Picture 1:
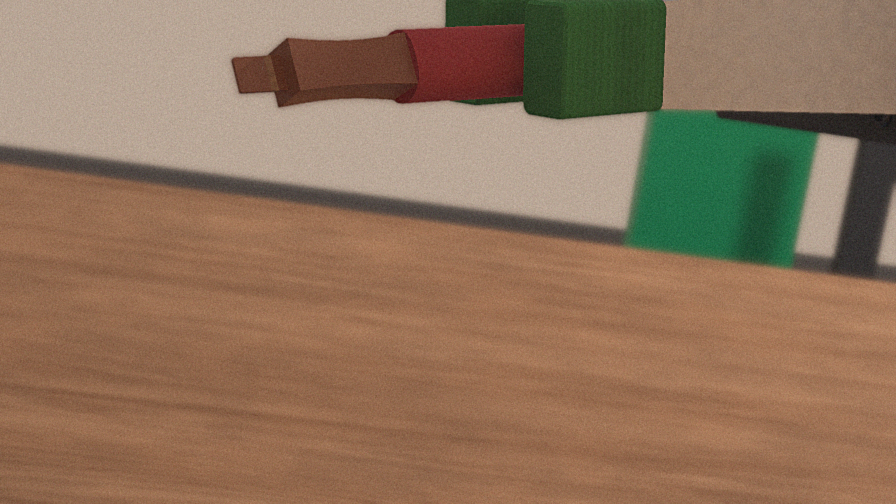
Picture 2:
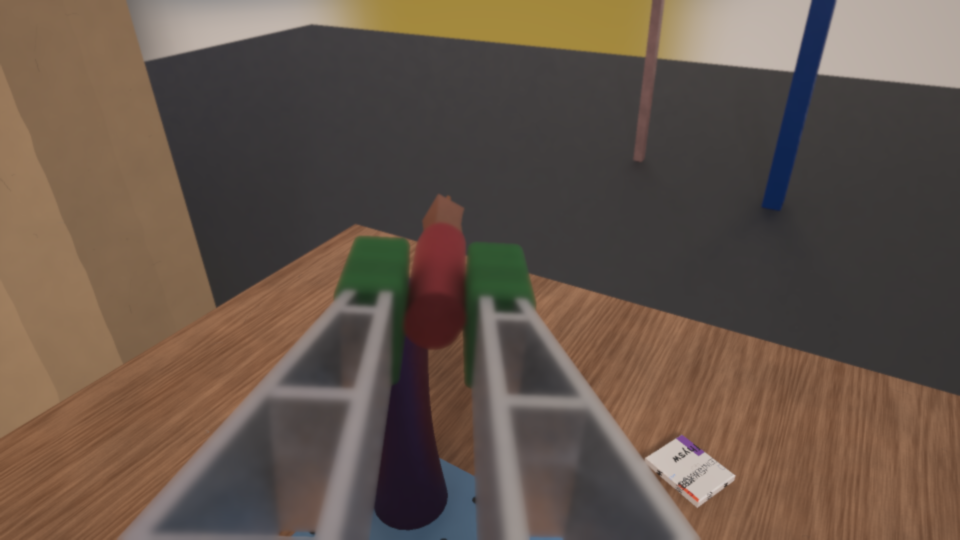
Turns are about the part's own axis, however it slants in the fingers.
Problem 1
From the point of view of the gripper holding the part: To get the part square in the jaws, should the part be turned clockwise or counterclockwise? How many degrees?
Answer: counterclockwise, 27°
